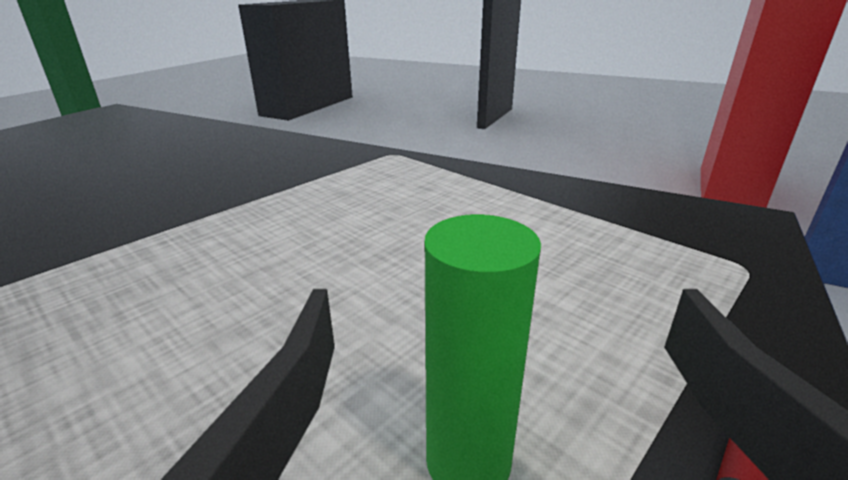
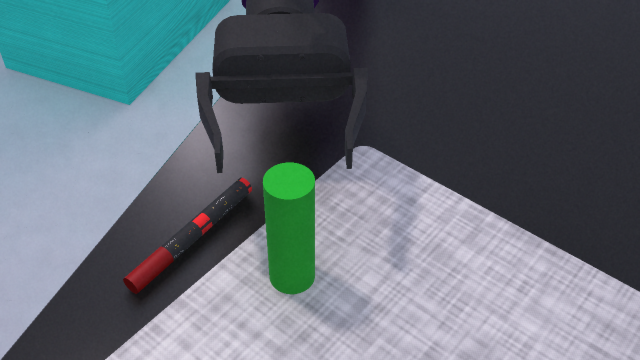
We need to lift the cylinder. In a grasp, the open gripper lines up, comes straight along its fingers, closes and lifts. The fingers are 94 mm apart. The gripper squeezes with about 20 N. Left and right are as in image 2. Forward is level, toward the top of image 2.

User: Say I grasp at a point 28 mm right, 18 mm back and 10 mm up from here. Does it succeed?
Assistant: No.
